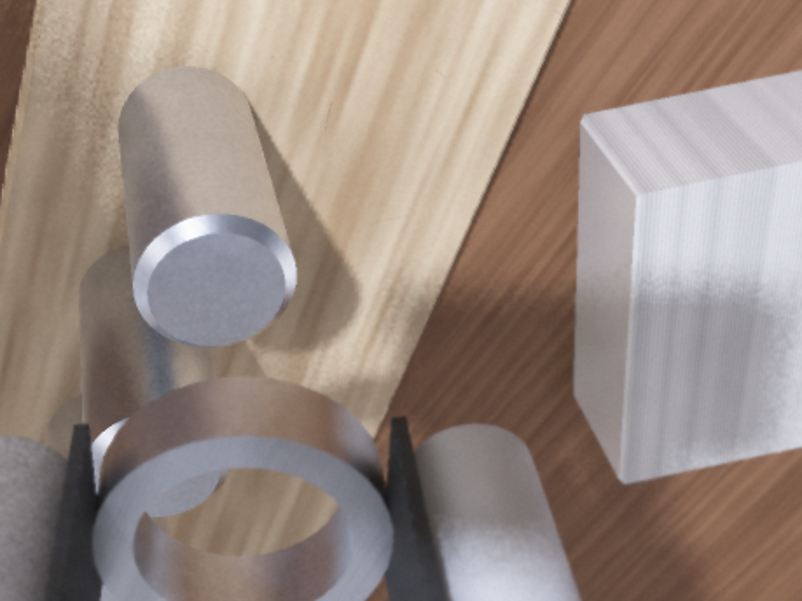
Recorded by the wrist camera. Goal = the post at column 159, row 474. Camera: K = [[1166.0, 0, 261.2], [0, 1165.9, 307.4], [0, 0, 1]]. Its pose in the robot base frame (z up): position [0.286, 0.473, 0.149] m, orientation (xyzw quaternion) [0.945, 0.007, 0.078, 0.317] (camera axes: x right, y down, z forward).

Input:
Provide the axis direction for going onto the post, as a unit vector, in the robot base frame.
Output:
[0.00, 0.00, -1.00]
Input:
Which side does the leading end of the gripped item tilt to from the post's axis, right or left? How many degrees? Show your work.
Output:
Leading end at (241, 484)
10 mm back along its center line: (243, 566)
If it were straight, that would be at (256, 567)
The difference has a component of 12.7 px left
At about 11.54 px/mm, that's 12.7 / 11.54 = 1.1 mm
Its rear end leans asin(1.1 / 10) = 6° that way, so its leading end points right
Answer: Right, 6°
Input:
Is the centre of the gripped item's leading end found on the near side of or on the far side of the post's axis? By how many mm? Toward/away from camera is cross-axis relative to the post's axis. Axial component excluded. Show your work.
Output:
Leading end at (241, 484), post at (159, 474)
Gap along the axis ≈ 26.9 mm
Pushed straight on, it lands at (210, 311)
Its miss has a component of 153.5 px to the near side
Scale that way ≈ 6.36 px/mm
Offset = 153.5 / 6.36 = 24.1 mm
Answer: Near side, 24.1 mm
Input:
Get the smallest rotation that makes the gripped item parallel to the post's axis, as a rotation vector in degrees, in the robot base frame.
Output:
[1, 7, 0]
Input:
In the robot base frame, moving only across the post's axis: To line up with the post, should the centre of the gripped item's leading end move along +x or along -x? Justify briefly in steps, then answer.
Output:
Move right ≈ -8.6 mm, along [0.99, 0.12, 0.00]
Move to the far side ≈ 24.1 mm, along [0.12, -0.99, 0.00]
x: -8.6 × 0.99 + 24.1 × 0.12 = -5.6 mm
Answer: -x
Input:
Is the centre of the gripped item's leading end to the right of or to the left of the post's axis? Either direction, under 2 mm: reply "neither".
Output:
Right
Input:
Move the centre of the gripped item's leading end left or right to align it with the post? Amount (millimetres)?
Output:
Left, 8.6 mm
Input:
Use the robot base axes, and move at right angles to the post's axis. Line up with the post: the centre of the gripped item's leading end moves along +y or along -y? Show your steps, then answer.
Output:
Move right ≈ -8.6 mm, along [0.99, 0.12, 0.00]
Move to the far side ≈ 24.1 mm, along [0.12, -0.99, 0.00]
y: -8.6 × 0.12 + 24.1 × -0.99 = -24.9 mm
Answer: -y
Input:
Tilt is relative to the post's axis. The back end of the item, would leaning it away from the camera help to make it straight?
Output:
Yes
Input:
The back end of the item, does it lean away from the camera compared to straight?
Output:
No
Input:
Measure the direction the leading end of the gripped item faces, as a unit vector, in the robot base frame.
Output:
[0.11, -0.02, -0.99]
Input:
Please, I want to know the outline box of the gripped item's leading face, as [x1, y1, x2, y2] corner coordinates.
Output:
[100, 374, 382, 580]
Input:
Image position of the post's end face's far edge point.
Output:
(165, 516)
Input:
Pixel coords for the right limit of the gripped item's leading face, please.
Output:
(382, 475)
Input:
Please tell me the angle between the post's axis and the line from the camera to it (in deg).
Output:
45°
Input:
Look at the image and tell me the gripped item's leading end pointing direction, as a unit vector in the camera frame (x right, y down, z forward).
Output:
[-0.03, -0.58, 0.81]
